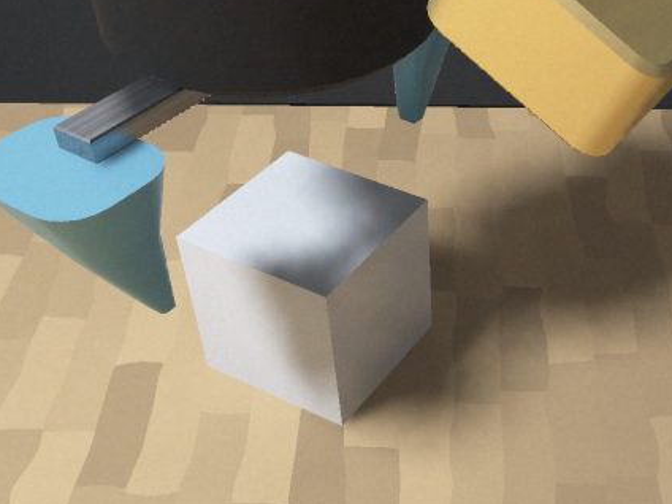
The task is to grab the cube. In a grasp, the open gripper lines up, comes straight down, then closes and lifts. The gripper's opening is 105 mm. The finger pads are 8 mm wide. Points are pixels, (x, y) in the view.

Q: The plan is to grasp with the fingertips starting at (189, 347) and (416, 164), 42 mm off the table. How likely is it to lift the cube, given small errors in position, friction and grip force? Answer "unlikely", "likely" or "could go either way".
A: likely
